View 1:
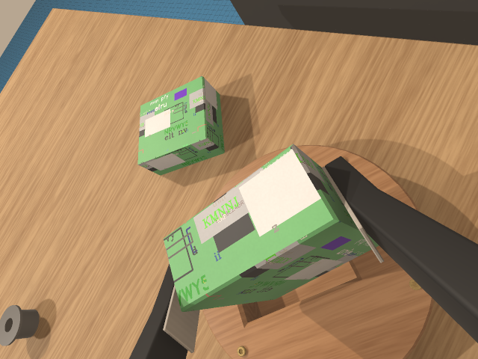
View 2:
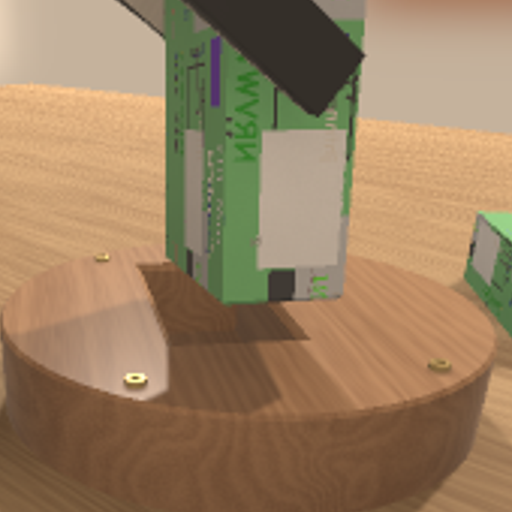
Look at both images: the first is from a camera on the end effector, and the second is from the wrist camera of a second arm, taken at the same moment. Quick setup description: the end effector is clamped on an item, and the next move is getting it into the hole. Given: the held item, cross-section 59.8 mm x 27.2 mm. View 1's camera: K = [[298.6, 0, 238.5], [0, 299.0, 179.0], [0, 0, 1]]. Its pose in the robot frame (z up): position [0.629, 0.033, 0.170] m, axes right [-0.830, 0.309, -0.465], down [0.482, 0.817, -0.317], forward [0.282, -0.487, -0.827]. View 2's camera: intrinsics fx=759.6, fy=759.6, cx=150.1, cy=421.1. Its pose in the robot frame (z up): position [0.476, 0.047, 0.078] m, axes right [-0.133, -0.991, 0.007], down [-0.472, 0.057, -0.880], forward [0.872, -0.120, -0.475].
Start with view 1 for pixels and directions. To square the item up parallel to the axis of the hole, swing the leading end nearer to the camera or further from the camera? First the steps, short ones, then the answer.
If it were straight, the item would be seen about 16° from end-on
It's seen about 21° from end-on
Its tail end leans 21 - 16 = 5° further from the camera, so its leading end points nearer to the camera
Final answer: further

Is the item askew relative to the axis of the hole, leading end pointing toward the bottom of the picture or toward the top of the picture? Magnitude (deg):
up, 5°

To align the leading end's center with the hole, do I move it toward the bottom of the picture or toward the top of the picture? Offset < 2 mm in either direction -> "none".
down

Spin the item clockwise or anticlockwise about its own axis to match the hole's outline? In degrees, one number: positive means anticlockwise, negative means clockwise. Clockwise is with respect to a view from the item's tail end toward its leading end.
-3

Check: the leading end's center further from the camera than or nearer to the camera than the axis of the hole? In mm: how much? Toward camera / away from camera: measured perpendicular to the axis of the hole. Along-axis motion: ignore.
nearer, 14.2 mm
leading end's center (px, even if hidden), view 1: (312, 247)
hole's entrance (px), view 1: (286, 271)
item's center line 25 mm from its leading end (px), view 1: (291, 242)
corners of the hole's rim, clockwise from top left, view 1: (229, 267), (326, 219), (356, 277), (246, 323)
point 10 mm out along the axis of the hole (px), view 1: (279, 270)
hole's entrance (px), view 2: (211, 296)
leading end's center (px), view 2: (242, 277)
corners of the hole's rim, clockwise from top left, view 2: (141, 265), (239, 262), (300, 337), (173, 342)
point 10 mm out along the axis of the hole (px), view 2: (213, 262)
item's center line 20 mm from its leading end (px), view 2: (245, 194)
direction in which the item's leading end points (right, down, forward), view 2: [0.01, 0.93, 0.37]
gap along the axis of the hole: 12.3 mm
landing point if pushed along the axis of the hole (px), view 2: (239, 323)
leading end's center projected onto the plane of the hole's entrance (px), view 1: (318, 250)

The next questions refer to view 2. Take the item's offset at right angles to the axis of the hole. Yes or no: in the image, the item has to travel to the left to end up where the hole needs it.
Yes

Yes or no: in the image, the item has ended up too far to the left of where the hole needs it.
No

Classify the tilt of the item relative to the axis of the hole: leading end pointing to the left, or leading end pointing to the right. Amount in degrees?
right, 2°

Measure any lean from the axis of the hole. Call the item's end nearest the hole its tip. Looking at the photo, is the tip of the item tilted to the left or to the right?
To the right.
